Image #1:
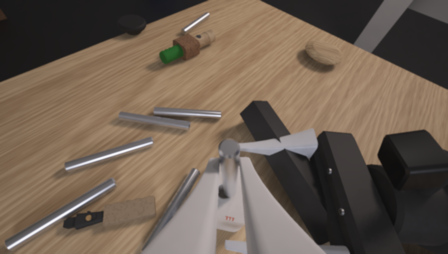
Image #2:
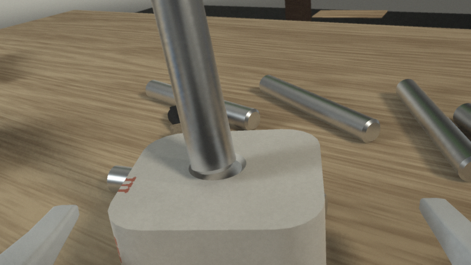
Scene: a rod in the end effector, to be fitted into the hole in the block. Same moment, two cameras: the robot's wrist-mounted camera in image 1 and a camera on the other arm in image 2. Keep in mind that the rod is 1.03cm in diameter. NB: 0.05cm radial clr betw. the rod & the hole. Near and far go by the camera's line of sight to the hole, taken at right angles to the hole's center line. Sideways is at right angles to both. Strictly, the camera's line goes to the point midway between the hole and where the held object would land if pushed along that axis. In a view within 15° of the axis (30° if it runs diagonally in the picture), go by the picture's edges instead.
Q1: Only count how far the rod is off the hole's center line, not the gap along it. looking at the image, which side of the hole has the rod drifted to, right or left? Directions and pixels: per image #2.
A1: left
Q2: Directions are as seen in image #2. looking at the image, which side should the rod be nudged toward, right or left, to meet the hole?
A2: right
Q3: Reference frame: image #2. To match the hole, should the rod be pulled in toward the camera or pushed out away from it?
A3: Pushed out
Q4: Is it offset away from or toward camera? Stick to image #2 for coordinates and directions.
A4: Toward
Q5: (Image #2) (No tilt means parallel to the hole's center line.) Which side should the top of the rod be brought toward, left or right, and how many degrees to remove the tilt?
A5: Right, 5°
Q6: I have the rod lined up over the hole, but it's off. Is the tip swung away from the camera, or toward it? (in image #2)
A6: Toward the camera.
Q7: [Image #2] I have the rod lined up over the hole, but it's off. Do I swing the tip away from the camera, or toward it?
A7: Away from the camera.
